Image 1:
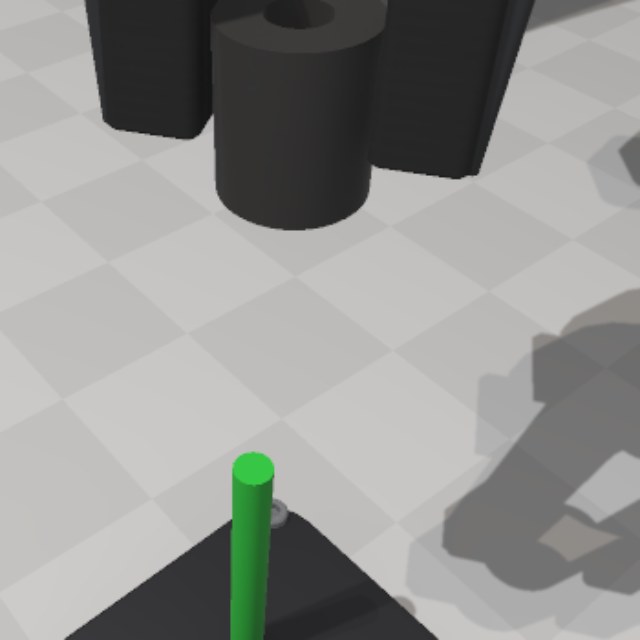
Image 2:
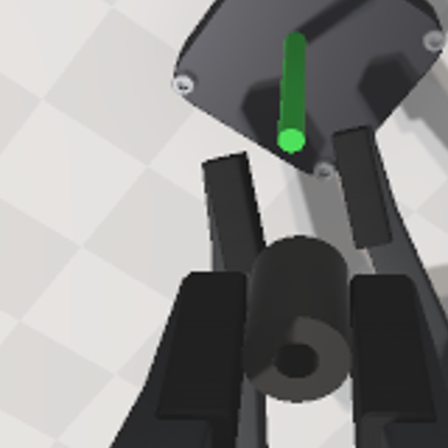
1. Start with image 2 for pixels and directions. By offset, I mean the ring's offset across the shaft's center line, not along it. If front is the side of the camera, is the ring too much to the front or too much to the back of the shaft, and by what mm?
Too much to the front, 2.3 mm.
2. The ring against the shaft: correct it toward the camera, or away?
away
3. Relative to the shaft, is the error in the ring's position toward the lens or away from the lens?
Toward the lens
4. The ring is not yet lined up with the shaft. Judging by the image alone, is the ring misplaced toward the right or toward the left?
Toward the right
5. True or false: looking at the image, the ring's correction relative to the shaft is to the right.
False
